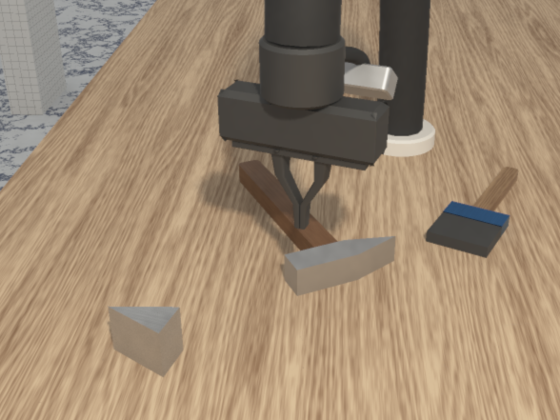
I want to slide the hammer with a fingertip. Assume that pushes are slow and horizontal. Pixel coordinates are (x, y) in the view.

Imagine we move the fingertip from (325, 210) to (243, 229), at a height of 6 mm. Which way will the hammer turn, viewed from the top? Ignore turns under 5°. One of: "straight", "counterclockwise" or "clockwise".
counterclockwise
